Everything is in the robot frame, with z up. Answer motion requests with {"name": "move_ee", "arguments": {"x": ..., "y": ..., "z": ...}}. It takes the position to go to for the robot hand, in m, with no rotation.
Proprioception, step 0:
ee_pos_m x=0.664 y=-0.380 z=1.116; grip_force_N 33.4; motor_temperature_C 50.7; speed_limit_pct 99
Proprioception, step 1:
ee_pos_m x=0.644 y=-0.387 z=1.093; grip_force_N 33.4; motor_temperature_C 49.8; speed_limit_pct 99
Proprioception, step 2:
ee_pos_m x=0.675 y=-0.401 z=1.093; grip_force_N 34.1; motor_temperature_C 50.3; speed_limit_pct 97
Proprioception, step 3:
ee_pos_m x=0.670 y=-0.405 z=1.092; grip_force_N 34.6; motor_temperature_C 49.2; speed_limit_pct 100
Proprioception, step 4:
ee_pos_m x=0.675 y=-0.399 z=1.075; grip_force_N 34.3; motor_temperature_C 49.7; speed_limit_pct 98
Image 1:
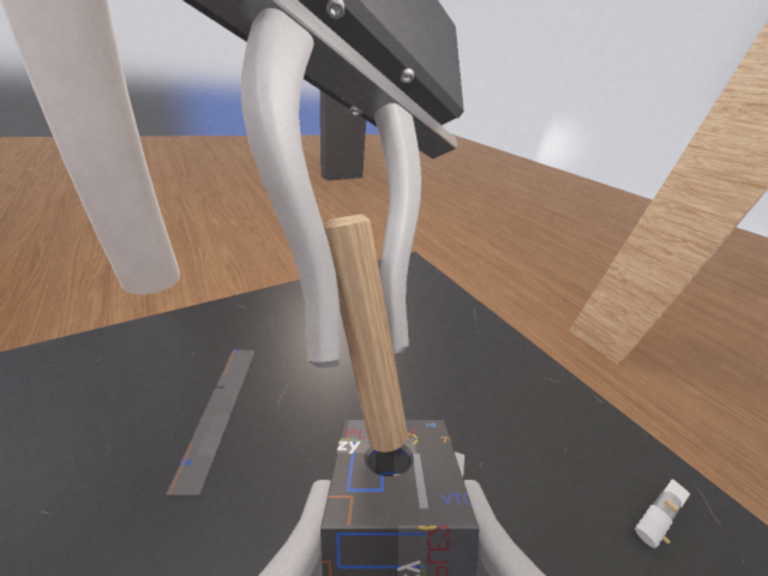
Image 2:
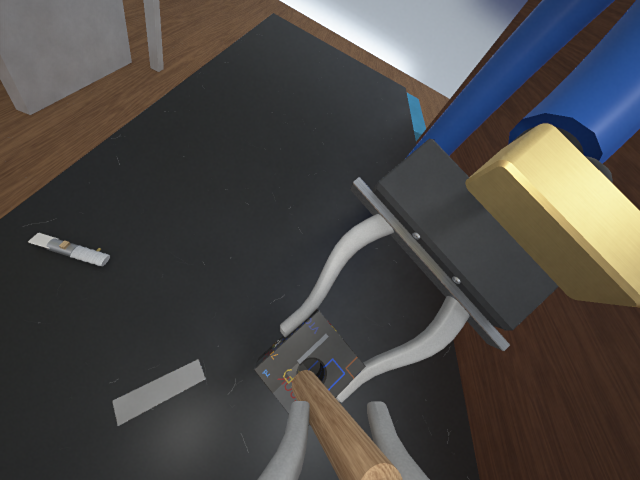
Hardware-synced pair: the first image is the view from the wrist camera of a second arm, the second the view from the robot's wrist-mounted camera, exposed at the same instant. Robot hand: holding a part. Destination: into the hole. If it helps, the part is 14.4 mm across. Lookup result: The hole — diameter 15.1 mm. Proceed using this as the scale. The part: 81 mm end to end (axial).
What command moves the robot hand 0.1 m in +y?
{"name": "move_ee", "arguments": {"x": 0.675, "y": -0.299, "z": 1.075}}
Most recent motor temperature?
49.7 C
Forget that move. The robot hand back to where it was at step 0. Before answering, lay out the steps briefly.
Now at x=0.675 y=-0.399 z=1.075
Move by x=-0.011 y=0.019 z=0.041
x: 0.675 - 0.011 = 0.664
y: -0.399 + 0.019 = -0.380
z: 1.075 + 0.041 = 1.116
Answer: {"name": "move_ee", "arguments": {"x": 0.664, "y": -0.380, "z": 1.116}}
